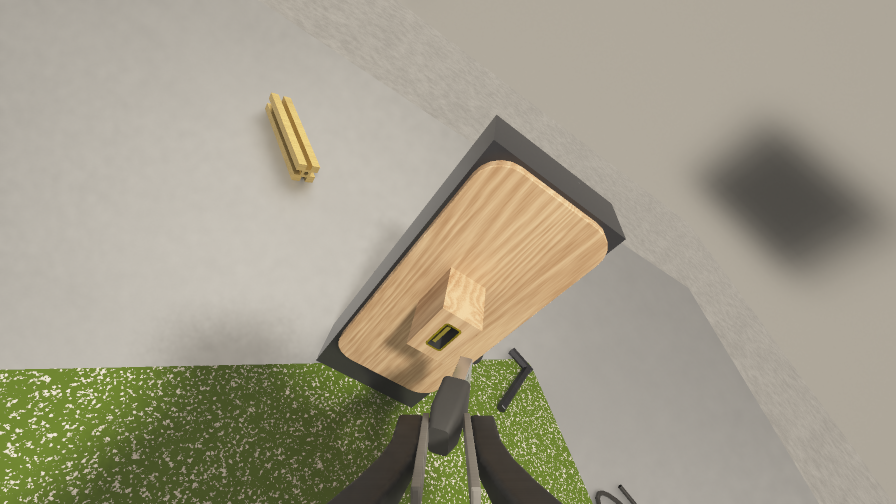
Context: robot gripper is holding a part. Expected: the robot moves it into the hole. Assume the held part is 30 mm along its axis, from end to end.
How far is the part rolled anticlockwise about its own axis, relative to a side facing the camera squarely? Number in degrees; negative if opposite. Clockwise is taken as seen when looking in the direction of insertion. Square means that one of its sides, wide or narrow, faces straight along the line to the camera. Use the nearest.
11
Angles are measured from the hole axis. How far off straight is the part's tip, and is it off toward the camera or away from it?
9°, away from the camera
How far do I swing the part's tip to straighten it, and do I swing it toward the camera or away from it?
9°, toward the camera
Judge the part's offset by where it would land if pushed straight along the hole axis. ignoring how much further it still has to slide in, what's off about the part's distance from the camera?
it's too far
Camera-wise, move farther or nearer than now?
Nearer
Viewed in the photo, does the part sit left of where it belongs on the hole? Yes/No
No
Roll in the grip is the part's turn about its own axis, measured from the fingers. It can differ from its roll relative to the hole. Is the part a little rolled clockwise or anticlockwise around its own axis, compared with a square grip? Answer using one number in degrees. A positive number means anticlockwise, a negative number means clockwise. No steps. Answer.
-2
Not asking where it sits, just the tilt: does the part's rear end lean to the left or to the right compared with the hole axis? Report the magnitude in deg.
Left, 11°
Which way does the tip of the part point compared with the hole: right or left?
Right
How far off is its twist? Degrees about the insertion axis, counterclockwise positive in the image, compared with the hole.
+34
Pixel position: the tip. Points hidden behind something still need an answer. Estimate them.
(465, 370)
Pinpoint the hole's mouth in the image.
(443, 337)
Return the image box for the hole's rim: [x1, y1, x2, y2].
[426, 324, 459, 350]
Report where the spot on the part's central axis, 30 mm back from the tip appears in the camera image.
(438, 441)
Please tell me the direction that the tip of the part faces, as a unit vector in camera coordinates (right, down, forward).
[0.29, -0.43, 0.85]
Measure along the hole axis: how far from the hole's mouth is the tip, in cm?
0.42 cm
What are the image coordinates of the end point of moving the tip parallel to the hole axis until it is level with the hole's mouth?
(466, 360)
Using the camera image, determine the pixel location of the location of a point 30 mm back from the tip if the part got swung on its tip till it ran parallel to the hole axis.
(455, 455)
